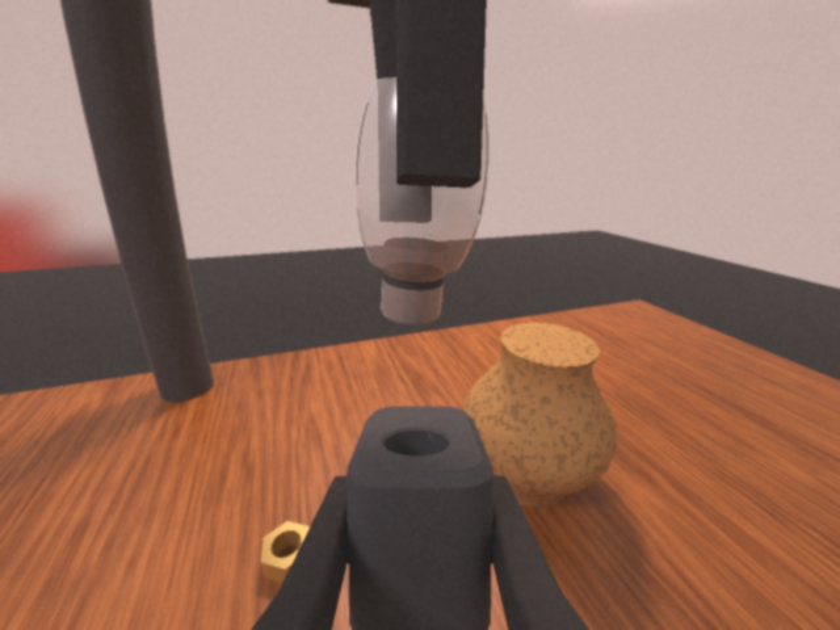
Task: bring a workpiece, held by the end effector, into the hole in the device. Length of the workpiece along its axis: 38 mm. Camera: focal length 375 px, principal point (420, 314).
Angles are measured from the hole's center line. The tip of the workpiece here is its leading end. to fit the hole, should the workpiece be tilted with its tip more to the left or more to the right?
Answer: right

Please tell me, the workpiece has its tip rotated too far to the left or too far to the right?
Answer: Too far to the left.

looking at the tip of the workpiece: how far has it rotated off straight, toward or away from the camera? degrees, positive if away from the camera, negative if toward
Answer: +20°

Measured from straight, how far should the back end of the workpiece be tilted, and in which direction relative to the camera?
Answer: 20°, away from the camera

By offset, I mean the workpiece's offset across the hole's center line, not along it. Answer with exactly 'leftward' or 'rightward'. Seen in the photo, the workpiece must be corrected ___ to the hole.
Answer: rightward

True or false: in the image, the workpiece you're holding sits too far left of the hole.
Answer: True
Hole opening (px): (416, 440)
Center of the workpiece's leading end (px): (410, 312)
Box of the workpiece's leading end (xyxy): [382, 301, 438, 324]
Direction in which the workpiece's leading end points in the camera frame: [-0.08, 0.91, 0.41]
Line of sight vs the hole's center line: 67°
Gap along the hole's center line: 25.8 mm
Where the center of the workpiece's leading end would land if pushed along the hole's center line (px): (410, 440)
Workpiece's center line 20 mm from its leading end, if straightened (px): (410, 207)
